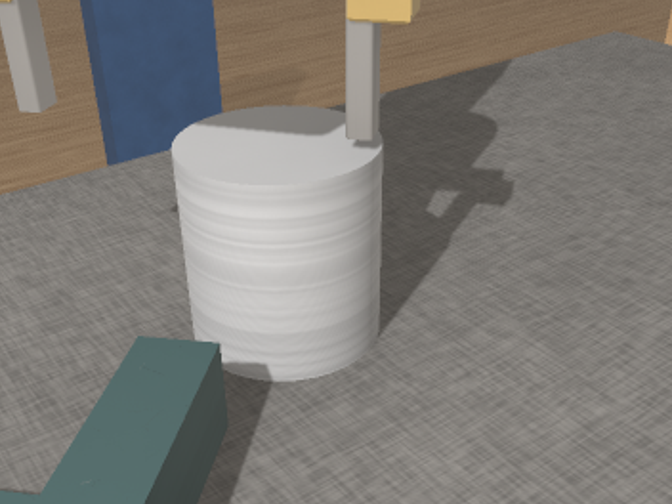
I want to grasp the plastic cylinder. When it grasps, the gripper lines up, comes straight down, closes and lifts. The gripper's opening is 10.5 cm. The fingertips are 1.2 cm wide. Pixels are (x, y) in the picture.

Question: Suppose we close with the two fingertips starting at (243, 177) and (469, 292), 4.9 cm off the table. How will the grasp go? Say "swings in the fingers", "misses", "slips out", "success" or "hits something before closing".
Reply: hits something before closing
